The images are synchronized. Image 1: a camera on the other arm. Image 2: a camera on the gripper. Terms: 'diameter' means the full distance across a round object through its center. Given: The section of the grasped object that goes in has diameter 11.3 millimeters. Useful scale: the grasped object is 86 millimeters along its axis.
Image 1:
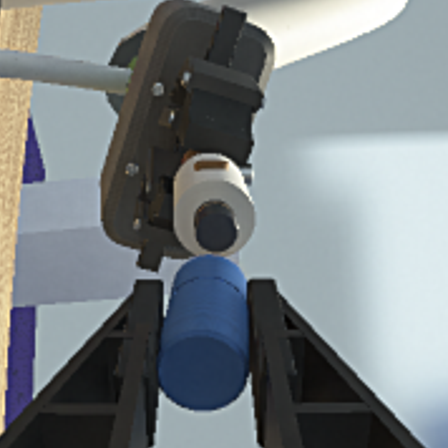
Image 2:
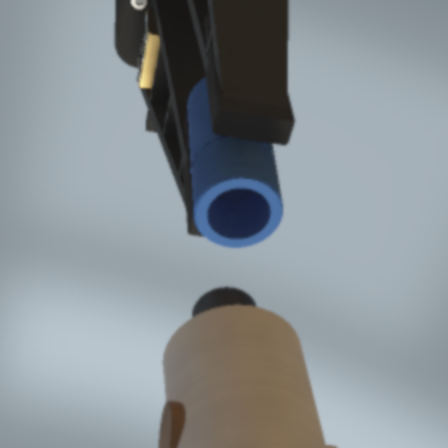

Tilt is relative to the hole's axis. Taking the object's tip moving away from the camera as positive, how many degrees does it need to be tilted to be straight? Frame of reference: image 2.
-4°
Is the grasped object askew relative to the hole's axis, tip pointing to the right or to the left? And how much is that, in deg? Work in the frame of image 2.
3° left
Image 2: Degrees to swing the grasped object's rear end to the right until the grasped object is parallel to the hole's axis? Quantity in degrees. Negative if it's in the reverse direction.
-3
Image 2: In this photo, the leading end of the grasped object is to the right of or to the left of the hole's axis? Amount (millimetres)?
4 mm left
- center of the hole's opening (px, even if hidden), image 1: [210, 289]
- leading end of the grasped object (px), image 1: [216, 232]
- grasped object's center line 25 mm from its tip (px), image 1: [212, 207]
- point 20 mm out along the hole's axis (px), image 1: [213, 258]
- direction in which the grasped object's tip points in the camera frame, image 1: [0.03, 0.39, -0.92]
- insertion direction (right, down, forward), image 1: [-0.05, 0.41, -0.91]
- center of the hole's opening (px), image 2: [238, 214]
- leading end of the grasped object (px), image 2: [224, 311]
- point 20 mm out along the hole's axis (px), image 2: [246, 284]
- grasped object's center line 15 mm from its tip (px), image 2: [234, 370]
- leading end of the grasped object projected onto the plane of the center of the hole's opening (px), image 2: [215, 213]
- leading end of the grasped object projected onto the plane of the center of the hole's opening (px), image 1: [213, 271]
